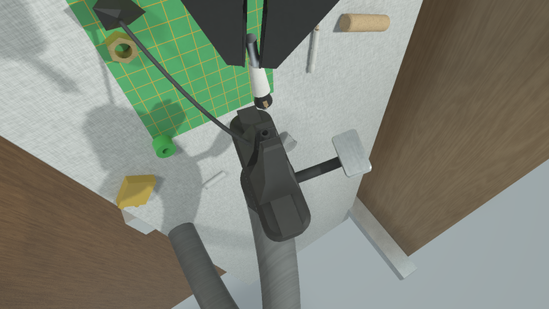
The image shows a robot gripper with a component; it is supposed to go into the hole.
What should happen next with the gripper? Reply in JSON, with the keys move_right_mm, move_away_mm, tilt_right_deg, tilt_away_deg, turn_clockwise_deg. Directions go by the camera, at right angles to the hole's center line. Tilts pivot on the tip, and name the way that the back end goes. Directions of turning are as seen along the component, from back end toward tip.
{"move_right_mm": -0.4, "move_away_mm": -8.2, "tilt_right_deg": 5, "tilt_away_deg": 0, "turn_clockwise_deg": 0}
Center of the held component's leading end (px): (264, 107)
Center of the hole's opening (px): (264, 132)
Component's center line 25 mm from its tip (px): (260, 85)
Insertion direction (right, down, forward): [-0.02, 0.37, 0.93]
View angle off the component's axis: 31°
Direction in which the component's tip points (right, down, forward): [0.08, 0.36, 0.93]
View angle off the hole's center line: 26°
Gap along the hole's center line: 20.7 mm
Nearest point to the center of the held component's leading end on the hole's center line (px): (264, 118)
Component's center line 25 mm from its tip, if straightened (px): (264, 85)
